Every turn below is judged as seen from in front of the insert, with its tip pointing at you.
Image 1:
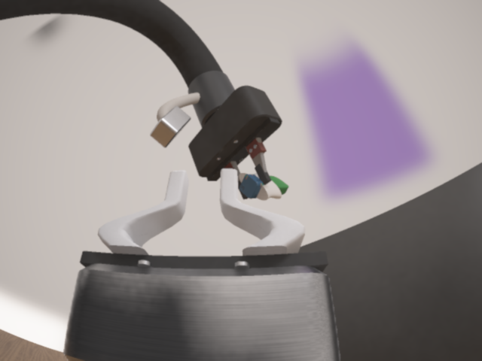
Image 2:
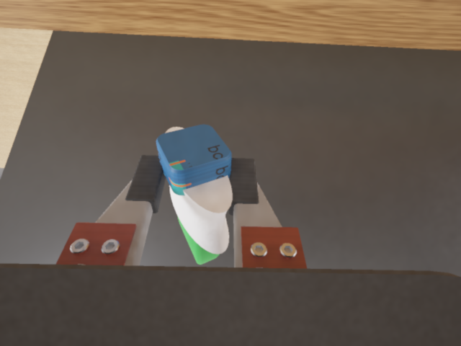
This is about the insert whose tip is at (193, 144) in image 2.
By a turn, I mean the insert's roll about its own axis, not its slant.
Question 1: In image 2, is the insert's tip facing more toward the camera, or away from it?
toward

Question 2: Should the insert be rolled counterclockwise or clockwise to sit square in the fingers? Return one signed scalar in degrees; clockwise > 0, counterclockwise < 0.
27
